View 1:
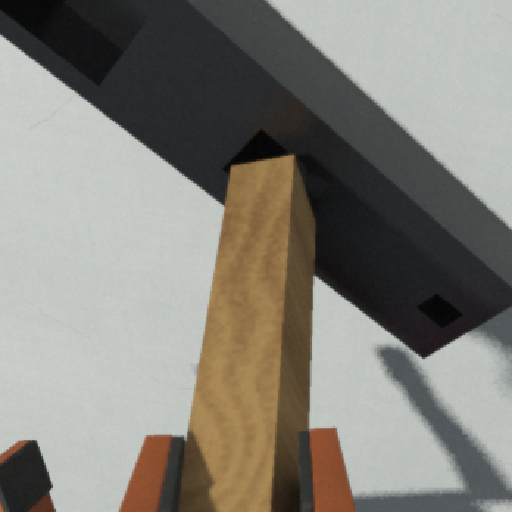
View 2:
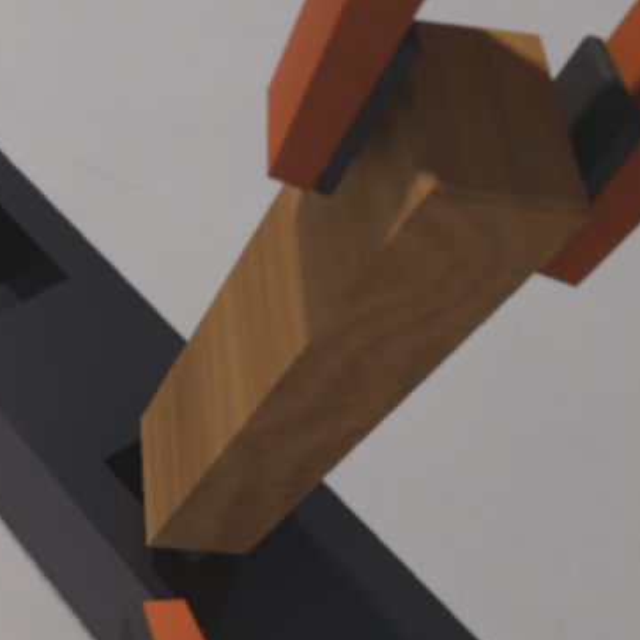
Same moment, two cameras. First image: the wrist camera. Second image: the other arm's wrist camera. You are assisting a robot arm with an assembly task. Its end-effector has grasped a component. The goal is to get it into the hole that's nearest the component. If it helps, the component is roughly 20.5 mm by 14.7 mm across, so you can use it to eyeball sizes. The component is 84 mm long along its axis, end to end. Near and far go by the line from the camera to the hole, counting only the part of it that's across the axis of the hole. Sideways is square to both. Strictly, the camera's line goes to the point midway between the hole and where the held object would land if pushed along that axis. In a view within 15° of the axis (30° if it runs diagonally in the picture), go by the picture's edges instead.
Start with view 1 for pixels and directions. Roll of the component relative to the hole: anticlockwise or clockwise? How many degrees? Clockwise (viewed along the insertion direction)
35° clockwise
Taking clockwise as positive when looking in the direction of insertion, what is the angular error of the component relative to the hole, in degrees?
35°
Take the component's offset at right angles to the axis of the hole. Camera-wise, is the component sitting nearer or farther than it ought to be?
farther
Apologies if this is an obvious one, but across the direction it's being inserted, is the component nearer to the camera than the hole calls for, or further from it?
further
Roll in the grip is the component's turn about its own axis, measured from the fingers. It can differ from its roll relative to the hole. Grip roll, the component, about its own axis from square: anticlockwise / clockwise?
Anticlockwise
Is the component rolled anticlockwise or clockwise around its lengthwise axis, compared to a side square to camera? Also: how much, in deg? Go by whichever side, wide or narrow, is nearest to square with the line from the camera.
20° anticlockwise
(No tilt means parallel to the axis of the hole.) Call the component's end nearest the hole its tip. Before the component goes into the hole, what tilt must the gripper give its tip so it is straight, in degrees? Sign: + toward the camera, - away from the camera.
-4°
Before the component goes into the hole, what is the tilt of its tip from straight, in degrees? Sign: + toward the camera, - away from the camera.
+4°
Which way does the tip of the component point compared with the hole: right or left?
Left
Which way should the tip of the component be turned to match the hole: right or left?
Right
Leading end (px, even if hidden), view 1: [275, 193]
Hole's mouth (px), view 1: [275, 177]
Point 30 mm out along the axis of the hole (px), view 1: [250, 256]
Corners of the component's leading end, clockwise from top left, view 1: [235, 166], [291, 156], [311, 217], [260, 226]
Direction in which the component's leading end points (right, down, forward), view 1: [0.01, -0.73, 0.68]
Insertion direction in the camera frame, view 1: [0.12, -0.65, 0.75]
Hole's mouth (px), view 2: [184, 487]
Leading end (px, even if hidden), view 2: [190, 486]
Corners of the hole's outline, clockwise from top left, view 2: [102, 460], [177, 416], [268, 514], [192, 564]
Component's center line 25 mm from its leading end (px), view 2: [249, 412]
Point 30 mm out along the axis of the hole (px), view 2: [231, 371]
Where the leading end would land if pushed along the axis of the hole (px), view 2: [185, 498]
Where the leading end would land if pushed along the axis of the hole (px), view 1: [277, 184]
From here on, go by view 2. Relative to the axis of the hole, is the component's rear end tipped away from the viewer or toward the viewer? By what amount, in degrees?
5° toward
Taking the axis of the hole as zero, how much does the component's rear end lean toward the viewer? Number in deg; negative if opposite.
5
